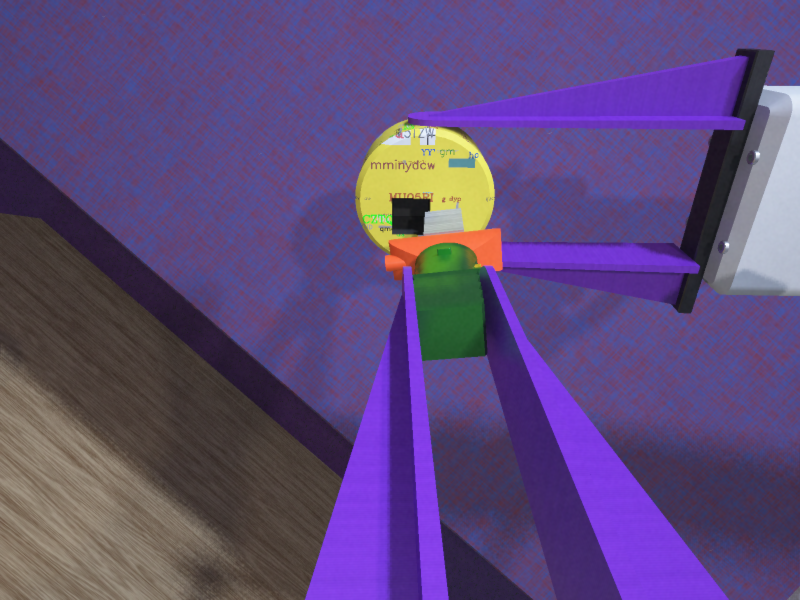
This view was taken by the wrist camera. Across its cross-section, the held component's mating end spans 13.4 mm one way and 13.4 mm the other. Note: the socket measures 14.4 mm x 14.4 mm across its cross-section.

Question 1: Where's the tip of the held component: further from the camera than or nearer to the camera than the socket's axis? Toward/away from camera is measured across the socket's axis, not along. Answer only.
further
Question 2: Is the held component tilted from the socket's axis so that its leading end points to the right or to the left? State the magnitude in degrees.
right, 3 degrees
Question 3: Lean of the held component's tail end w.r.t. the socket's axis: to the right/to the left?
left
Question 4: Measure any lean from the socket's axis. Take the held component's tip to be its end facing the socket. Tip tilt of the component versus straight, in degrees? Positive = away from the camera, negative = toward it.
+2°
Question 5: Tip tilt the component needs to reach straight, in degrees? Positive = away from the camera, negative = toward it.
-2°
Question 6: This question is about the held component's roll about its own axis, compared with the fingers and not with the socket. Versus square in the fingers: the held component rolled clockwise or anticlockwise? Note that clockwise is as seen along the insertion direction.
anticlockwise
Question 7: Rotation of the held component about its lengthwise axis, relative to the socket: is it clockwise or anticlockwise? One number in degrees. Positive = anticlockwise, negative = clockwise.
8
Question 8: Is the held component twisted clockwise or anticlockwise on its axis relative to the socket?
anticlockwise
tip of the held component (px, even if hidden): (444, 226)
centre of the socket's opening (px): (410, 216)
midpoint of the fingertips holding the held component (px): (443, 285)
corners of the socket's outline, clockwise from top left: (391, 198), (430, 198), (429, 234), (391, 234)
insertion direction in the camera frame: [0.02, -0.48, 0.88]
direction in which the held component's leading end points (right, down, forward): [0.07, -0.46, 0.89]
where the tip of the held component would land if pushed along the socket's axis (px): (444, 225)
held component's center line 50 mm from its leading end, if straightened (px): (454, 287)
